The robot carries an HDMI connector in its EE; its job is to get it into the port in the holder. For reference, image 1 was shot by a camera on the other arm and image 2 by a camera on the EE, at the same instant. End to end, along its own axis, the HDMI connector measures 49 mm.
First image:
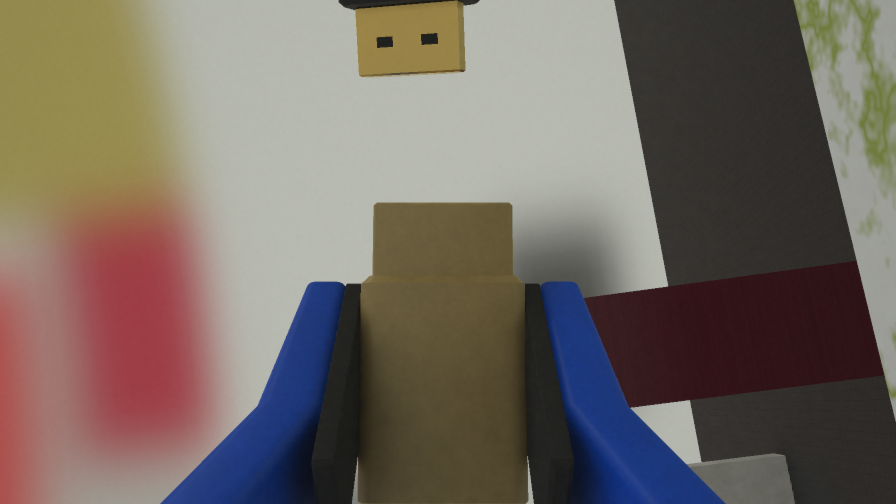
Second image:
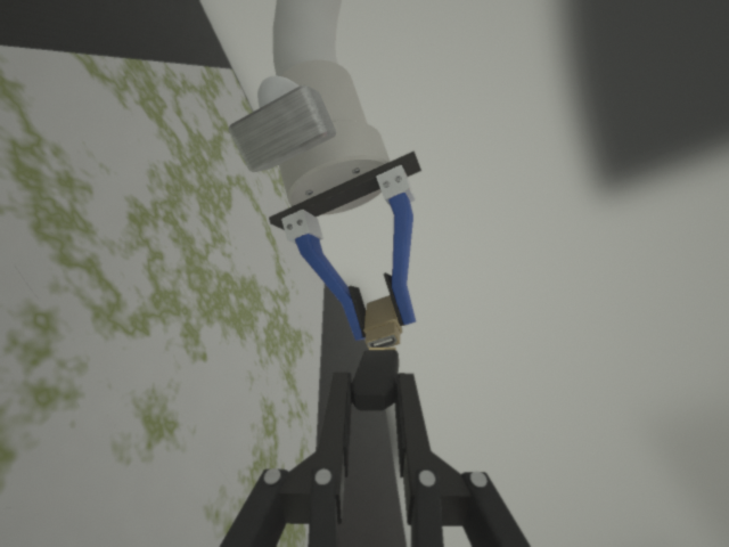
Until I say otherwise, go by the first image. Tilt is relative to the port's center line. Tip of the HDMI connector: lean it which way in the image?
Left
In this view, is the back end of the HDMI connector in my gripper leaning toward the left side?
Yes
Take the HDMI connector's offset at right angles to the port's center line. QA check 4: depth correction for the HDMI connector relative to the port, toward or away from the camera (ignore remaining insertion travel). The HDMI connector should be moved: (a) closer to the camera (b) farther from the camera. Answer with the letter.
b
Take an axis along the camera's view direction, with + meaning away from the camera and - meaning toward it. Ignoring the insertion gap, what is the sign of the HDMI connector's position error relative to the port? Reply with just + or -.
-
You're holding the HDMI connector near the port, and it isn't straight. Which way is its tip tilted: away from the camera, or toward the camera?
away
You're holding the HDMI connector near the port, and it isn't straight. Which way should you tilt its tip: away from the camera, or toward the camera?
toward
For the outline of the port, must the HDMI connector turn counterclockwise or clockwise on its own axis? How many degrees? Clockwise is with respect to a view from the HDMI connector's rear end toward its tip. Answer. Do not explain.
counterclockwise, 18°
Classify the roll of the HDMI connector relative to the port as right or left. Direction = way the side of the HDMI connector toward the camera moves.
left
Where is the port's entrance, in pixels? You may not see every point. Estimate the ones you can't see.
[442, 208]
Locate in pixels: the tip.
[414, 74]
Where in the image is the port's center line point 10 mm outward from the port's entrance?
[442, 139]
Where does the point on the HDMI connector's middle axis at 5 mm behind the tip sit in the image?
[412, 36]
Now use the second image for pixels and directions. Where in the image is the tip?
[383, 351]
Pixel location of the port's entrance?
[382, 343]
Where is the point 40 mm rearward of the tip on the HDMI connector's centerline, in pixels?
[373, 391]
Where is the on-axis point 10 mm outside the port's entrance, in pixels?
[382, 355]
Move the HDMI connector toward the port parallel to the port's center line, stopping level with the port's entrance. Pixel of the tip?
[383, 331]
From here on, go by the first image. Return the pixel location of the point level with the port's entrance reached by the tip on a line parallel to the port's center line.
[413, 196]
